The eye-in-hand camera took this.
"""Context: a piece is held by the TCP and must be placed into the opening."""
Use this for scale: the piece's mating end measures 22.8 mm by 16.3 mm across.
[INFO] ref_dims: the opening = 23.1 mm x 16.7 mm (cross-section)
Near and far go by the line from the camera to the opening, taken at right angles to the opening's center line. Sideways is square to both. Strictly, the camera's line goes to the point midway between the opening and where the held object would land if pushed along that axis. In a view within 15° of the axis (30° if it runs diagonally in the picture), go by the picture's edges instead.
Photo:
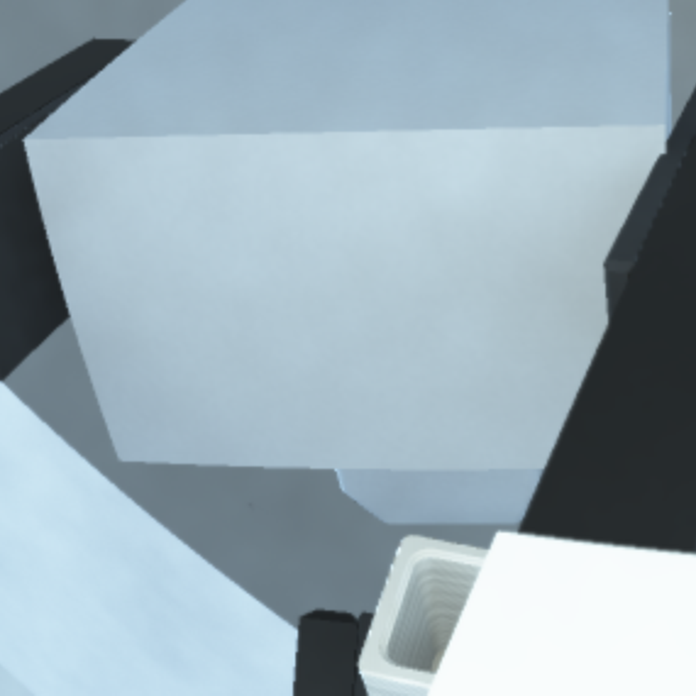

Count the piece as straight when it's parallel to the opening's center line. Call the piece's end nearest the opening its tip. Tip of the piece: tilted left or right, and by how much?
Right by 3°

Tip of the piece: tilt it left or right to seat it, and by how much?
Left by 3°

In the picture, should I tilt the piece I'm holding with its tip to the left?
Yes

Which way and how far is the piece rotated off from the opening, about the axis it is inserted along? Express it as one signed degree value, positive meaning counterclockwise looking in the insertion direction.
+9°

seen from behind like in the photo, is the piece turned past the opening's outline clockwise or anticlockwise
anticlockwise

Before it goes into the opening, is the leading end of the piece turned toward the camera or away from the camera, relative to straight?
toward

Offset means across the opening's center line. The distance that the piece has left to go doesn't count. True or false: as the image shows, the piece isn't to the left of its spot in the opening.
False

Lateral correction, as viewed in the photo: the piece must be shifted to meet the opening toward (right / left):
Right

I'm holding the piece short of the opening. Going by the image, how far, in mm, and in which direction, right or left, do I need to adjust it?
2 mm, right

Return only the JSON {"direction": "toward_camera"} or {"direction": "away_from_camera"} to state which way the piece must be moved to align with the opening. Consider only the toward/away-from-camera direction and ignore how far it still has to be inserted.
{"direction": "toward_camera"}

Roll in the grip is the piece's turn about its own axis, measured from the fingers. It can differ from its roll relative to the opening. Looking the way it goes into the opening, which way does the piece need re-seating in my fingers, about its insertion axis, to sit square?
Clockwise

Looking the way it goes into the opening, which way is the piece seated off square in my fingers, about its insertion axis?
Counterclockwise

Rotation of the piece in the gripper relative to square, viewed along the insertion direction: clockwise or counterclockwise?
Counterclockwise
